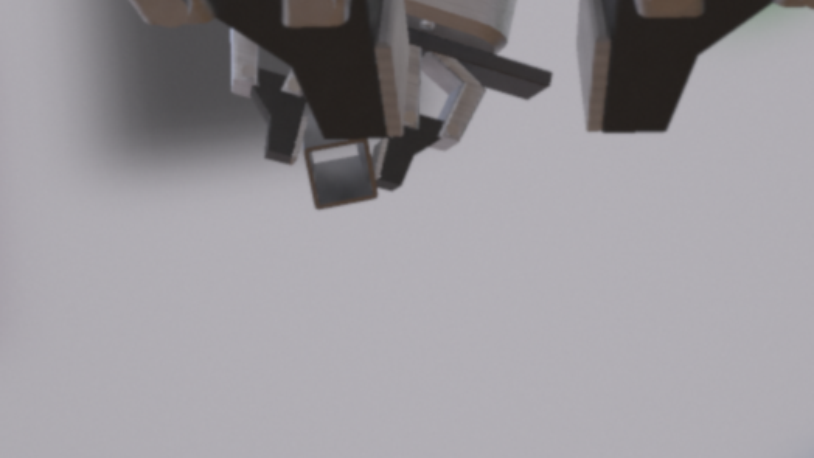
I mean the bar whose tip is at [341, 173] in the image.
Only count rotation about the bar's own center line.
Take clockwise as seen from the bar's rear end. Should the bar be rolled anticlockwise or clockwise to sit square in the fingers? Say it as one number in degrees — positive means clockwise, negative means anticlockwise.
-26
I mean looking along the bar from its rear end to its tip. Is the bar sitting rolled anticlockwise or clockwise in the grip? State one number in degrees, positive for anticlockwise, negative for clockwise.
-26
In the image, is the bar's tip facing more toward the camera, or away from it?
Toward
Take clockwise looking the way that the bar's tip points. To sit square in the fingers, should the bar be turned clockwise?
No
